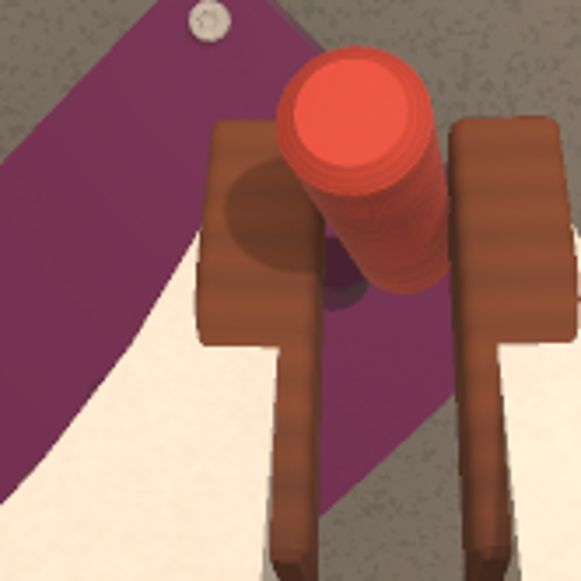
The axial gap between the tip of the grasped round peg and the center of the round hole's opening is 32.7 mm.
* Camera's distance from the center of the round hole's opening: 11.2 cm
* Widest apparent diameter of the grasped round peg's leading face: 73 px
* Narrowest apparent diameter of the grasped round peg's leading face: 70 px
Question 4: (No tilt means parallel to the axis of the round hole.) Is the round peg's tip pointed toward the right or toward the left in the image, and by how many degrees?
Toward the right, 5°
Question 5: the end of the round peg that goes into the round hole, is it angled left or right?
right
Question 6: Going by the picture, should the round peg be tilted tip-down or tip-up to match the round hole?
tip-up
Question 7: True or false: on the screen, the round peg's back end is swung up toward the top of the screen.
True
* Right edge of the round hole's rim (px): x=371, y=273
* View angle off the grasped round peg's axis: 13°
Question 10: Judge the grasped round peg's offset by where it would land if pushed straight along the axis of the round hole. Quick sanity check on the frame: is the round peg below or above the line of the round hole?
Above
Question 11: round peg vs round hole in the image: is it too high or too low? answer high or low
high
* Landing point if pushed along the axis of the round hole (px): x=403, y=195
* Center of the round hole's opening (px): x=332, y=273
